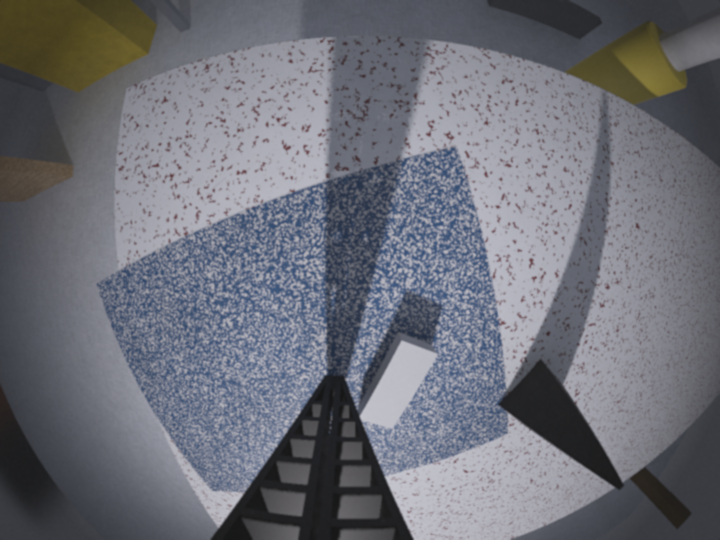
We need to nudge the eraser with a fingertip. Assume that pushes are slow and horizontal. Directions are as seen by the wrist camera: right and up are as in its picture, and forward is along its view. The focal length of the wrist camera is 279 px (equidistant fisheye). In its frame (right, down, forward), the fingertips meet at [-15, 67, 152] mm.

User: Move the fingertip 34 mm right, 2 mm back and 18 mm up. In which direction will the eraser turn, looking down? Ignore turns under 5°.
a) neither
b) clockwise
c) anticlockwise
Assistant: b

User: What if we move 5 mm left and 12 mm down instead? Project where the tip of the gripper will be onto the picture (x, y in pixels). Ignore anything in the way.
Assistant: [327, 403]
